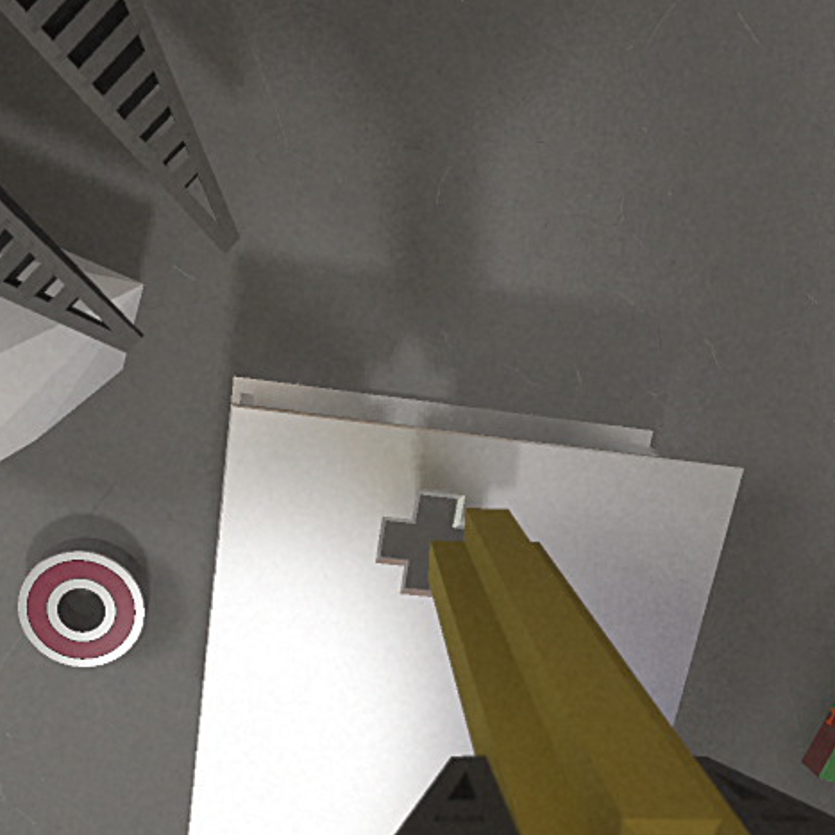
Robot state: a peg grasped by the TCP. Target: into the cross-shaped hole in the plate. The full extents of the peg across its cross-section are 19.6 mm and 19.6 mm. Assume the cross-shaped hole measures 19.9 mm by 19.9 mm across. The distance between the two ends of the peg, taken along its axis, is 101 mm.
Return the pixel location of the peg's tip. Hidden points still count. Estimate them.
[482, 559]

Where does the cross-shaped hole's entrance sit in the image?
[431, 545]

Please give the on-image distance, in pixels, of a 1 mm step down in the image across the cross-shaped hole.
4.8

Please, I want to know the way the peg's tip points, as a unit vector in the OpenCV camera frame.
[0.00, -0.31, 0.95]

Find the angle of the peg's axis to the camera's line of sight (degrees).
19

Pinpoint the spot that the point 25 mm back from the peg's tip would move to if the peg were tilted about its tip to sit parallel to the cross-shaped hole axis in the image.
[521, 607]

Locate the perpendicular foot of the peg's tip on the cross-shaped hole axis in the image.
[452, 576]

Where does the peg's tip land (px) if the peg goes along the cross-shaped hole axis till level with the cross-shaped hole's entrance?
[459, 530]

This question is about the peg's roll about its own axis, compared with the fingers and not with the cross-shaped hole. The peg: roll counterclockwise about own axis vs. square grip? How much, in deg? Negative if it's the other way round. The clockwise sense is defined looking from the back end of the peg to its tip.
-1

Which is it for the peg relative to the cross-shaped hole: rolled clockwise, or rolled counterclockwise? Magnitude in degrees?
7 degrees counterclockwise

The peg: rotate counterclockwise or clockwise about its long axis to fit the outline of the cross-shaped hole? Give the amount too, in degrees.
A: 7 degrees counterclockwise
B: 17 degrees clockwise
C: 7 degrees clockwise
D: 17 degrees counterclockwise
C

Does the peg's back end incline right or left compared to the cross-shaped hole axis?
left

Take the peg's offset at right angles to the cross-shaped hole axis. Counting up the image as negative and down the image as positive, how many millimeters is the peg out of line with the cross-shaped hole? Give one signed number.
-3 mm

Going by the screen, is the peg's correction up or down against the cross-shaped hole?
The correction is down on the screen.
